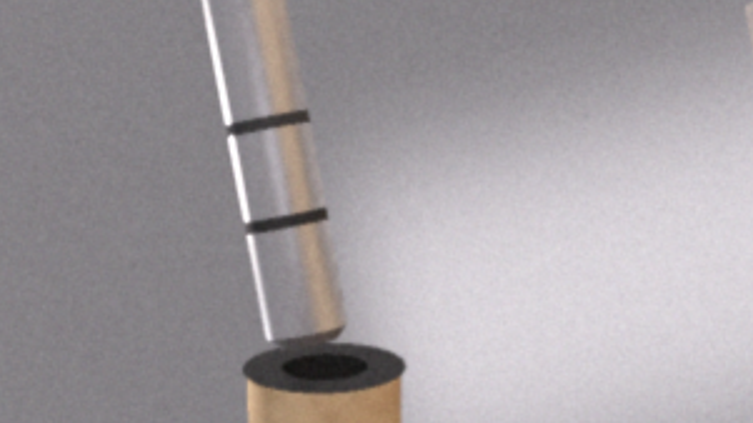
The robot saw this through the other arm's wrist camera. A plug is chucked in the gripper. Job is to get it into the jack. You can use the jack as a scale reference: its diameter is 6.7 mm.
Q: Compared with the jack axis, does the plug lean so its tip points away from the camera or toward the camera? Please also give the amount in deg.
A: Toward, 11°
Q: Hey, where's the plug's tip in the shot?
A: (309, 343)
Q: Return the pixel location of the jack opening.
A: (324, 367)
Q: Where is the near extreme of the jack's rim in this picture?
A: (324, 381)
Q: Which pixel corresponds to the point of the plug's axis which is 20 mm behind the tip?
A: (260, 84)
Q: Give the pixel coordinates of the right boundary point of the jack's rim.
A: (367, 366)
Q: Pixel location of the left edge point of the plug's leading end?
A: (281, 348)
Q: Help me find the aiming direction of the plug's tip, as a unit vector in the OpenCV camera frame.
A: [0.19, 0.98, -0.01]
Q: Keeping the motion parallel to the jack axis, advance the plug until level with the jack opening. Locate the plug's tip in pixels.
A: (310, 371)
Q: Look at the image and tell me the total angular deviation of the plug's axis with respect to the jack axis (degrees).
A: 15°
